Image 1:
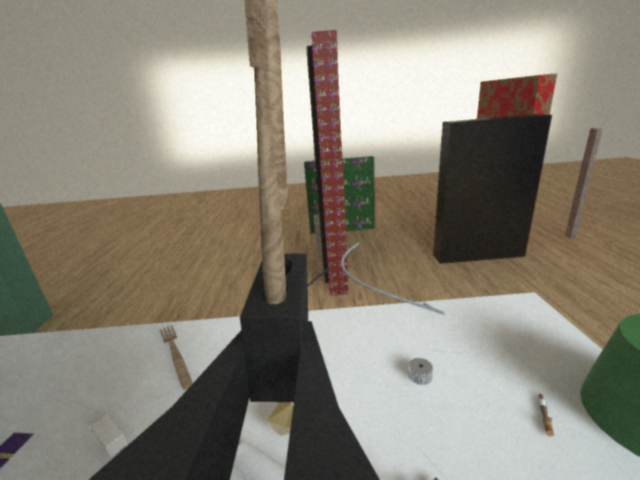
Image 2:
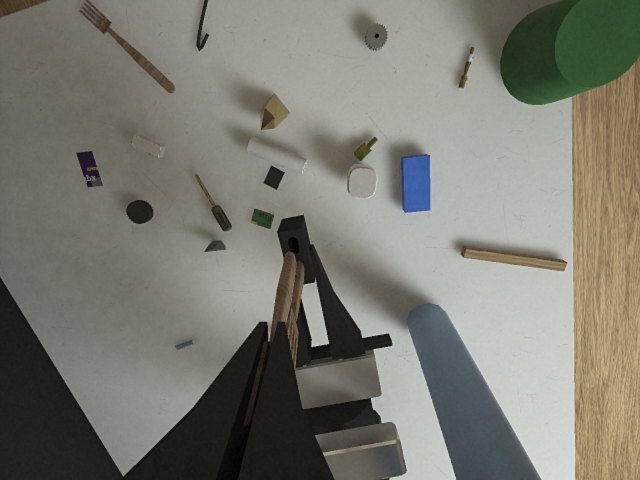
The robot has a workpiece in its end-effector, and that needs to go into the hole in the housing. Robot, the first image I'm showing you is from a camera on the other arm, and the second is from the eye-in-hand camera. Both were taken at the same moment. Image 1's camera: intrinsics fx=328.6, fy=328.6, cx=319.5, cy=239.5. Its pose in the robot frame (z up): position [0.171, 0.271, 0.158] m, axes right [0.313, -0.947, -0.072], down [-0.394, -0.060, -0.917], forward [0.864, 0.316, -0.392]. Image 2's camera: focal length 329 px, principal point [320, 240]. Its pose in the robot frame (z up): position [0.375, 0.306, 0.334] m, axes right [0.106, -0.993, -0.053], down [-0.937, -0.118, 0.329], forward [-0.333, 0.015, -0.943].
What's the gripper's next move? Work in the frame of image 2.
It's lined up and straight, so guide it straight in.
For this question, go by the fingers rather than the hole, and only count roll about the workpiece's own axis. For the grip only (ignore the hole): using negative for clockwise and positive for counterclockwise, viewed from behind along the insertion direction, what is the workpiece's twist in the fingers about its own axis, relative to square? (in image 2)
11°
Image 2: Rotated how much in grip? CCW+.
+11°
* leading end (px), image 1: [279, 207]
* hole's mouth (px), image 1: [282, 266]
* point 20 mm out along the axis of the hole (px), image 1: [279, 222]
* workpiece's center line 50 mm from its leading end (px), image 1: [270, 64]
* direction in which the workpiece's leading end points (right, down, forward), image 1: [0.01, 0.92, 0.40]
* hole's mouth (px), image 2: [293, 245]
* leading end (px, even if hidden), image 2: [291, 258]
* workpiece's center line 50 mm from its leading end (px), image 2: [284, 291]
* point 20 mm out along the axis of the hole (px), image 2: [291, 255]
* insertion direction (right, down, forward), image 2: [-0.01, -0.32, 0.95]
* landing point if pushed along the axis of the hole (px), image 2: [293, 245]
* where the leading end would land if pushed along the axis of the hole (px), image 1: [282, 266]
